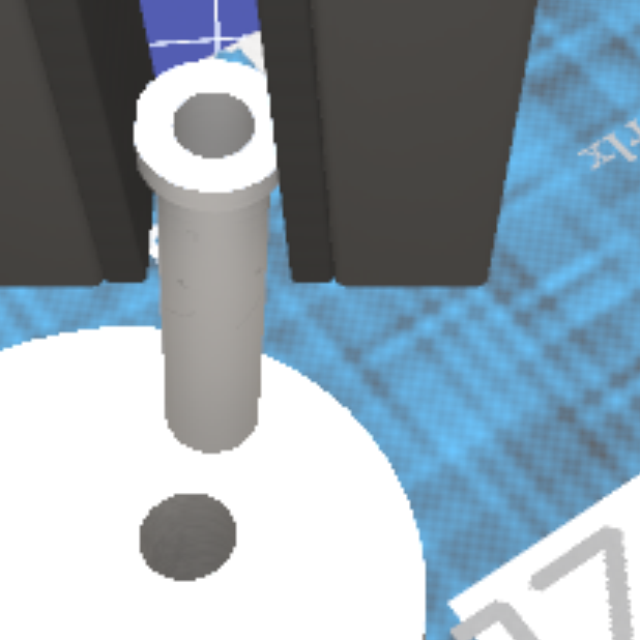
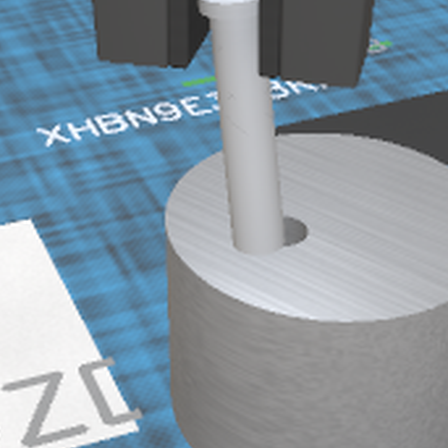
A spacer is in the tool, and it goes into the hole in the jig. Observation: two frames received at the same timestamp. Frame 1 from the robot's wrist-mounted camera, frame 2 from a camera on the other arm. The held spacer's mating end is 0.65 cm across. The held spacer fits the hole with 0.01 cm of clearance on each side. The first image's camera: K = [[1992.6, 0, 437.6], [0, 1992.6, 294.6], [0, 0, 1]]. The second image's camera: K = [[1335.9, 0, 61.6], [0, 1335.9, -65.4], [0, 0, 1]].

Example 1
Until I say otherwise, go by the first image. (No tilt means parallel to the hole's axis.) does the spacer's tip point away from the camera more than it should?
yes

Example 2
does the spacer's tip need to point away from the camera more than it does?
no

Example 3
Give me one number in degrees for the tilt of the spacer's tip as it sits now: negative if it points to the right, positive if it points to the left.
+5°

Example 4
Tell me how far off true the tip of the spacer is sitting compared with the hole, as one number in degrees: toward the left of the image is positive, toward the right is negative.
5°

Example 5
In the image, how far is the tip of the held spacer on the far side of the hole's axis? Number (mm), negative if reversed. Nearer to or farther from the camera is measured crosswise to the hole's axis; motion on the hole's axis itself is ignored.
7.3

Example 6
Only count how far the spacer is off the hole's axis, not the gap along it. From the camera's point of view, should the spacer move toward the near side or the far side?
Toward the near side.

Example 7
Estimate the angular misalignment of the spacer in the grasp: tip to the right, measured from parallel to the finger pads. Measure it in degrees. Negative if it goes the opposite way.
-6

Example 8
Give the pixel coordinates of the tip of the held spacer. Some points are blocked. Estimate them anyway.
x=212, y=411

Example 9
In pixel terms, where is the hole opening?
x=187, y=536

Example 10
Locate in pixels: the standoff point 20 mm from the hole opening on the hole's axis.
x=153, y=383

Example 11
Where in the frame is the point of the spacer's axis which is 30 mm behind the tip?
x=213, y=165

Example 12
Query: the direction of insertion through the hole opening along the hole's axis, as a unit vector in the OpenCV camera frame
[0.00, 0.56, 0.83]

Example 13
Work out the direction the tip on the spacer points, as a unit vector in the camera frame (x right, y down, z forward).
[-0.10, 0.51, 0.85]

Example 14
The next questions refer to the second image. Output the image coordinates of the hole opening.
x=281, y=230

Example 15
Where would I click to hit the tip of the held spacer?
x=258, y=241

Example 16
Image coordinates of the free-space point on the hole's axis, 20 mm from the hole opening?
x=282, y=97

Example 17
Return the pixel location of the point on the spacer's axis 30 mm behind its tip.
x=237, y=20

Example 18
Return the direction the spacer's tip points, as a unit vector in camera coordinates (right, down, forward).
[0.13, 0.95, 0.30]

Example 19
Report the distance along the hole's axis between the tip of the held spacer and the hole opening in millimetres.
3.4 mm

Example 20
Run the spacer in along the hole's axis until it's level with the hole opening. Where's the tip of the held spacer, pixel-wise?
x=258, y=264

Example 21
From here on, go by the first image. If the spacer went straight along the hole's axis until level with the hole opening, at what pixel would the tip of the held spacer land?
x=216, y=436
